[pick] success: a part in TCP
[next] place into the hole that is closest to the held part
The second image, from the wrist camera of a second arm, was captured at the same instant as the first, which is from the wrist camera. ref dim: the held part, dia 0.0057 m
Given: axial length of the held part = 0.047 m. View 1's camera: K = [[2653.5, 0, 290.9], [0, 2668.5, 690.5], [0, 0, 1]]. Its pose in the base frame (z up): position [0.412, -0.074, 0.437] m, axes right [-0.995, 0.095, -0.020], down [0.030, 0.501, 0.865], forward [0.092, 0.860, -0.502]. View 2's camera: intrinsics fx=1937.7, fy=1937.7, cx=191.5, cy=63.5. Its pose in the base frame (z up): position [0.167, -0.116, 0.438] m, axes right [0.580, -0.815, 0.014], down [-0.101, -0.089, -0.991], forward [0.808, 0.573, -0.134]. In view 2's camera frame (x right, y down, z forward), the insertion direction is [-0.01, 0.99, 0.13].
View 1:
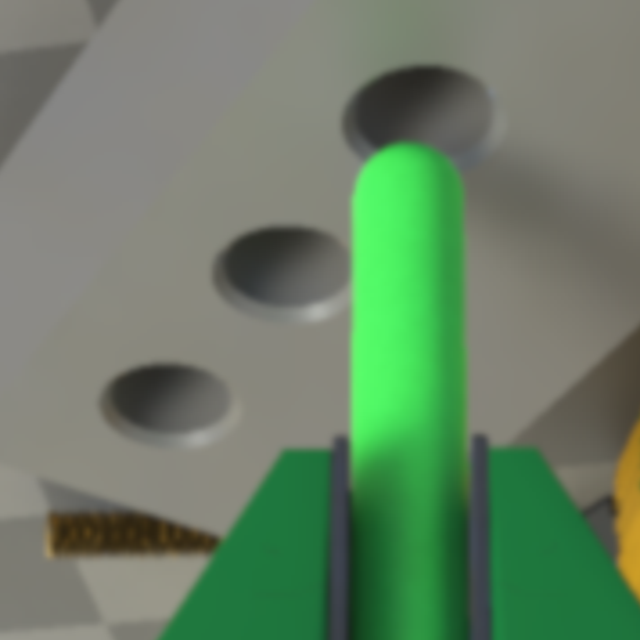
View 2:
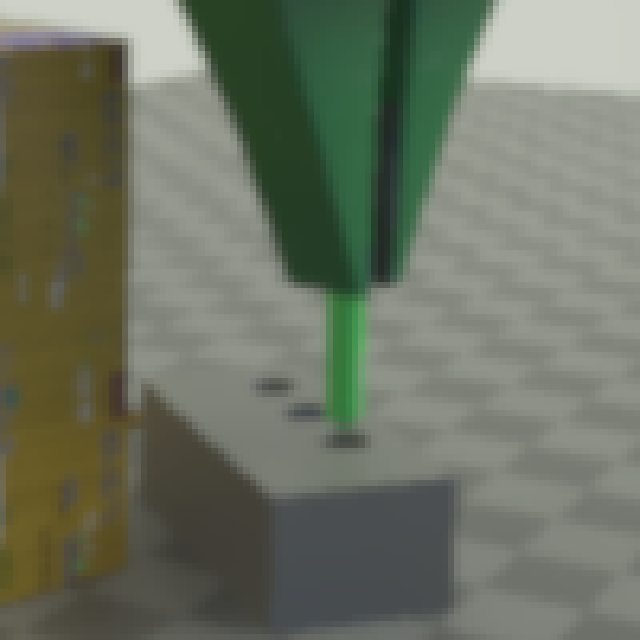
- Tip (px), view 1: [409, 157]
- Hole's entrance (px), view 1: [424, 123]
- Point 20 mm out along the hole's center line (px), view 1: [426, 434]
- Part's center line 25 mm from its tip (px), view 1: [410, 557]
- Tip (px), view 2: [342, 426]
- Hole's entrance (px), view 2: [342, 439]
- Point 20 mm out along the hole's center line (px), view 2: [345, 313]
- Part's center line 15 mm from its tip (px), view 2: [345, 332]
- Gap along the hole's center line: 1.8 mm
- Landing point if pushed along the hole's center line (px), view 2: [342, 437]
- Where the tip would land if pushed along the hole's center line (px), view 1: [409, 131]

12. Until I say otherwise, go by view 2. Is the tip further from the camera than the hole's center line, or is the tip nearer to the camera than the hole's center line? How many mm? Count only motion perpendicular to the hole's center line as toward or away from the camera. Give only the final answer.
Further, 1.0 mm

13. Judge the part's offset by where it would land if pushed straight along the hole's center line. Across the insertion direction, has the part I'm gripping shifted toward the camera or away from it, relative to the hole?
It has shifted away from the camera.

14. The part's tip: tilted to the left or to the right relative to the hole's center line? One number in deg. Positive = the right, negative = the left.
0

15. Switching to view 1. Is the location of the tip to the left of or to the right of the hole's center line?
Left
